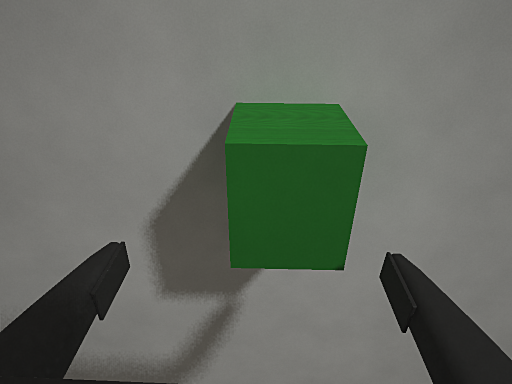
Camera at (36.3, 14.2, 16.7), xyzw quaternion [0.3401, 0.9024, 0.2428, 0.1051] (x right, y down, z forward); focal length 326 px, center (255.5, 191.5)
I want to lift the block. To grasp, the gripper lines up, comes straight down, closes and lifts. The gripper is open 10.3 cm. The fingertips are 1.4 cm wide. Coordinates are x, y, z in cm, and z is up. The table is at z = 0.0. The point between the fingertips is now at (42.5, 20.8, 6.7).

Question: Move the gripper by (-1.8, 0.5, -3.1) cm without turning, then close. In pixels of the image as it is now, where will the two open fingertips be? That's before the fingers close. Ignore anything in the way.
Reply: (183, 197) and (401, 206)

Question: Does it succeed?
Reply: Yes

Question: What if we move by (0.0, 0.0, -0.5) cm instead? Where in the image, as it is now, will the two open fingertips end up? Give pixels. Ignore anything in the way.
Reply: (132, 246) and (378, 256)

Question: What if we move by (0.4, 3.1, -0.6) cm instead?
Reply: (181, 288) and (406, 297)

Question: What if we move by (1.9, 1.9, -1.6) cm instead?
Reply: (147, 273) and (358, 281)
